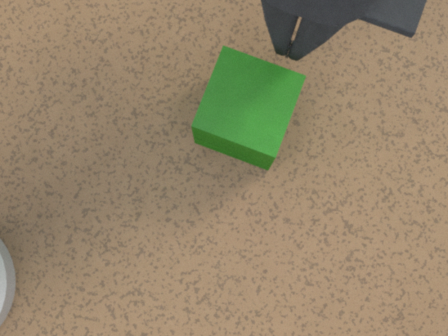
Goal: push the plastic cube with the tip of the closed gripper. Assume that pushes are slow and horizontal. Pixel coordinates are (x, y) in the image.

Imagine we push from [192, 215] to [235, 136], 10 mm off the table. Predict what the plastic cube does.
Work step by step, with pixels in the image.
In the image, it goes mostly up.
The center of mass is at [246, 111]. Projected to the push's height, it's at [245, 117].
The push's line passes through the center of mass.
Pushing up, through the center of mass, slides it with almost no turn.
Answer: It slides along with almost no turn.
